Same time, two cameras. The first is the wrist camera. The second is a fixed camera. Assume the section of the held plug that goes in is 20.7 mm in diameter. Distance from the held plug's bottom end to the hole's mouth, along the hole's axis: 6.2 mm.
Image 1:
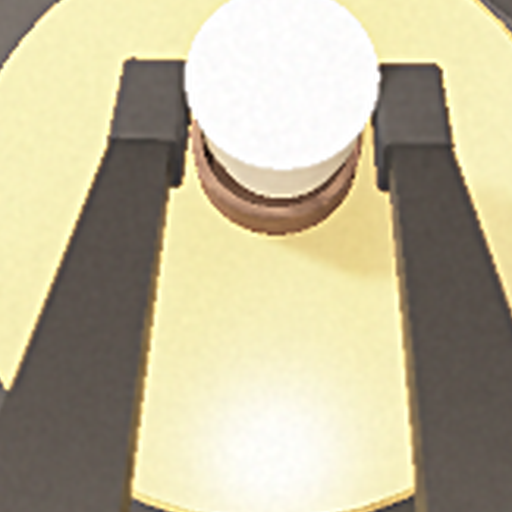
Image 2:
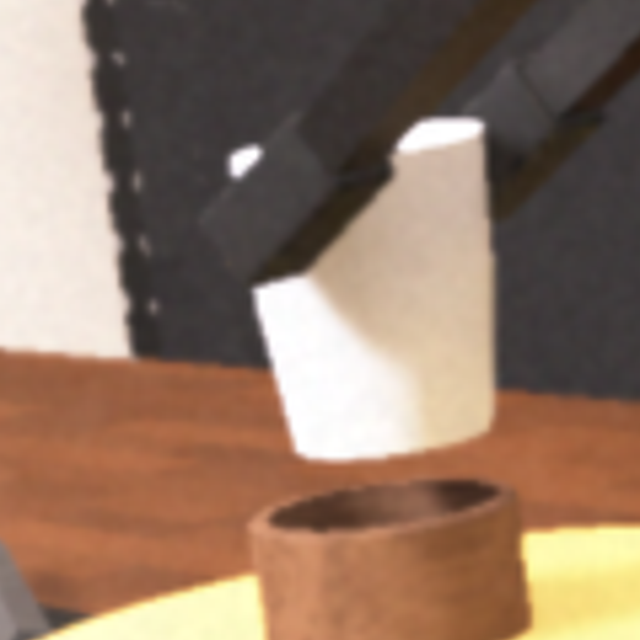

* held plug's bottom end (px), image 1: [281, 136]
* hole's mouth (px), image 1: [276, 134]
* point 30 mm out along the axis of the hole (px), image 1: [276, 67]
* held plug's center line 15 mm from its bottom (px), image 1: [281, 104]
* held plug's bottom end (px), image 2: [394, 436]
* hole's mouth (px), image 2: [382, 505]
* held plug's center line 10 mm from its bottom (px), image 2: [380, 327]
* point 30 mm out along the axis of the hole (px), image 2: [339, 175]
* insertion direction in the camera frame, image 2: [0.14, 0.97, 0.22]
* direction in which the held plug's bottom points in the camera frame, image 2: [0.14, 0.97, 0.22]
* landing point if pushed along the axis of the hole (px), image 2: [402, 504]
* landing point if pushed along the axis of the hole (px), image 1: [280, 147]
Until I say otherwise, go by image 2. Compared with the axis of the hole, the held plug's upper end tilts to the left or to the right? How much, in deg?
0°
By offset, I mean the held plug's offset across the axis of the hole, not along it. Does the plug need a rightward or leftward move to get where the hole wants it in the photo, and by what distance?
Leftward, 2 mm
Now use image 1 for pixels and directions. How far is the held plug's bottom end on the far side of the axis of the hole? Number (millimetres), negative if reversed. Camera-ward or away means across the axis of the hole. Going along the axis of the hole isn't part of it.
-2
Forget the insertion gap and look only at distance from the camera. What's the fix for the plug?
Move it away from the camera.
